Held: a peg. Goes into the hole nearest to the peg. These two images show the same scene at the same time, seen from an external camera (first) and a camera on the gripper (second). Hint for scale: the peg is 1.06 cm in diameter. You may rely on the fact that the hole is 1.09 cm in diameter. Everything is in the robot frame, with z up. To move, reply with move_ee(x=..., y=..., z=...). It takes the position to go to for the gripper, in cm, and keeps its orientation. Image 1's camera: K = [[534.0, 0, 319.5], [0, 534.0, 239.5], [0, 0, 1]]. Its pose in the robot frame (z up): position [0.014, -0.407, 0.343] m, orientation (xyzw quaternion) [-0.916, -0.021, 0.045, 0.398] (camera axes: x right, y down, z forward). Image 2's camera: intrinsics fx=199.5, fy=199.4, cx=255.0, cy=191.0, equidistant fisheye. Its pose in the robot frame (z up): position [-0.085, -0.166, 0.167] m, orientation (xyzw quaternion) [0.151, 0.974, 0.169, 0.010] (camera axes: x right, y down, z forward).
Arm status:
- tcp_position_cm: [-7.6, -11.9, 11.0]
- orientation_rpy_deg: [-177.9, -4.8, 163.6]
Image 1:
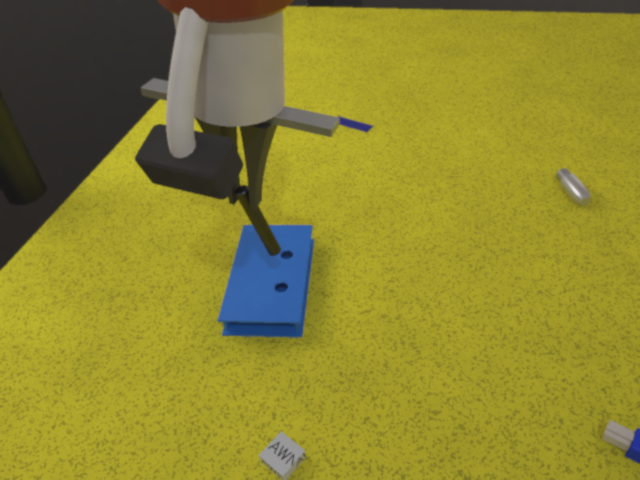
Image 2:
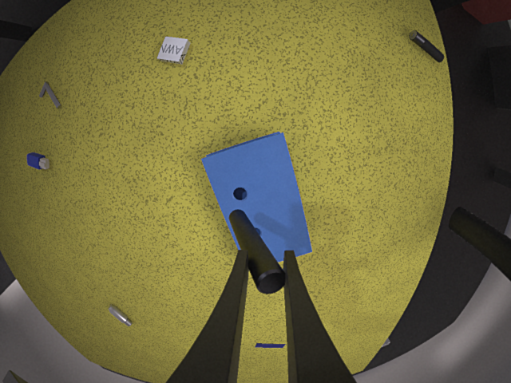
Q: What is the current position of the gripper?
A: [-7.6, -11.9, 11.0]

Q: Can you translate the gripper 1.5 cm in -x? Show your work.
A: Now at [-7.6, -11.9, 11.0]
Move by [-1.5, 0.0, 0.0]
x: -7.6 - 1.5 = -9.1
y: -11.9 + 0.0 = -11.9
z: 11.0 + 0.0 = 11.0
Answer: move_ee(x=-9.1, y=-11.9, z=11.0)
